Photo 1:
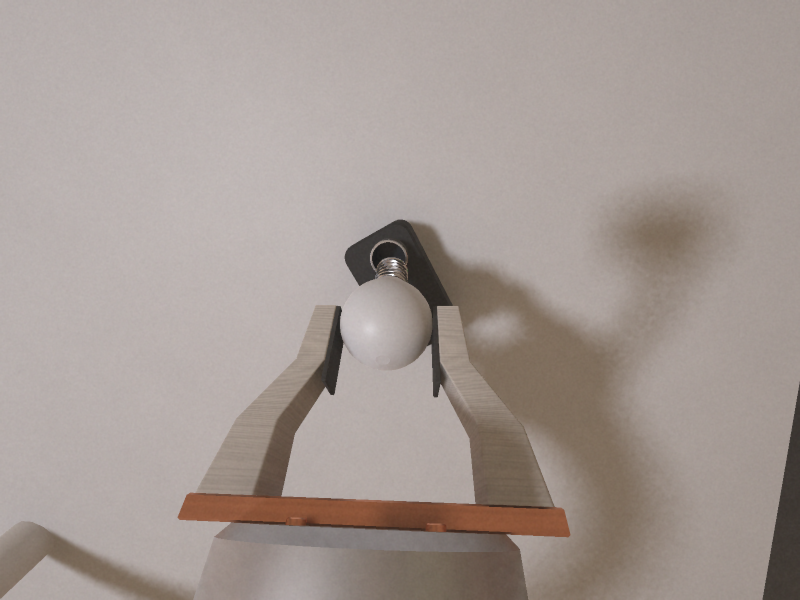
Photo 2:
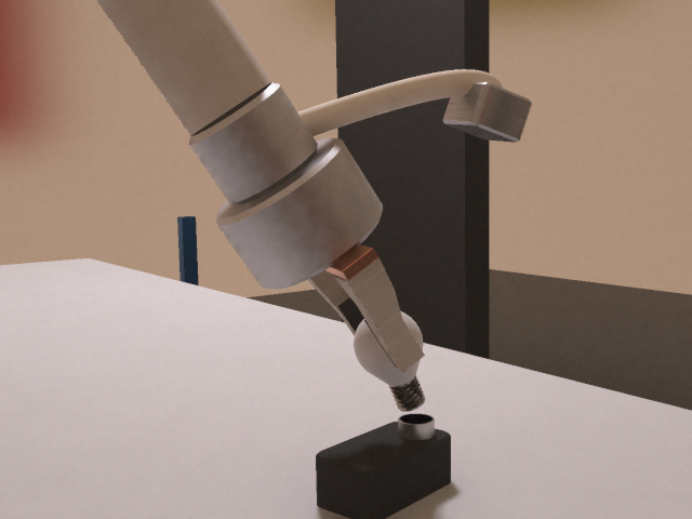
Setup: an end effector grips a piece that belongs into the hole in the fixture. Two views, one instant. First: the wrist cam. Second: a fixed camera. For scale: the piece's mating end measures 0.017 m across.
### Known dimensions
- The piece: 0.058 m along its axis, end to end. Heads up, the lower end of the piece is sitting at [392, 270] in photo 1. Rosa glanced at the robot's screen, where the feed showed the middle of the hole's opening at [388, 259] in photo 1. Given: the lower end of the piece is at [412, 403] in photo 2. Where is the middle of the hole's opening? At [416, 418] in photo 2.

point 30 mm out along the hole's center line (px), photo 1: [380, 271]
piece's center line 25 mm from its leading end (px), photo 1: [389, 301]
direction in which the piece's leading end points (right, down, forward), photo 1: [0.04, -0.65, 0.76]
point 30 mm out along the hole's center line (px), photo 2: [415, 367]
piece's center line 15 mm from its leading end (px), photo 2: [403, 381]
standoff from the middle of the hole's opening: 10 mm
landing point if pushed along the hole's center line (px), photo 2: [412, 421]
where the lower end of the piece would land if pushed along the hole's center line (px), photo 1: [394, 266]
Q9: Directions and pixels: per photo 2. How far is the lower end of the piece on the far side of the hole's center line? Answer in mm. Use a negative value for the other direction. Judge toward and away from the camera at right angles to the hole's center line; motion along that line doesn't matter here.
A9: -4
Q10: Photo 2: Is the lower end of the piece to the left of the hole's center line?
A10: yes
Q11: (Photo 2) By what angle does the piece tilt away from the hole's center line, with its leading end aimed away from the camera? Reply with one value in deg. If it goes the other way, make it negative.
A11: 11
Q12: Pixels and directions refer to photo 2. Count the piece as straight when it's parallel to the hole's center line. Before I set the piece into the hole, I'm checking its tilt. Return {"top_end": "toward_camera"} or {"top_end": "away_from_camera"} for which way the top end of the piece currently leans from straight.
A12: {"top_end": "toward_camera"}
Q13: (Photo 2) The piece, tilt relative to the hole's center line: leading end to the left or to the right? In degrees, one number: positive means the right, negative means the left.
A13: 19
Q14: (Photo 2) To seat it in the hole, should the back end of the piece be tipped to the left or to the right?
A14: right
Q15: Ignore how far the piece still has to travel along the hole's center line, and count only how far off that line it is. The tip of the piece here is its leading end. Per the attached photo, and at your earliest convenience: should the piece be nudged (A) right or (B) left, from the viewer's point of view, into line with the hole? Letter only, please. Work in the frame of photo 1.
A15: B
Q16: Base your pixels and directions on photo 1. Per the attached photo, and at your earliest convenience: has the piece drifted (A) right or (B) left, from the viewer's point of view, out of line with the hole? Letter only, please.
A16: A
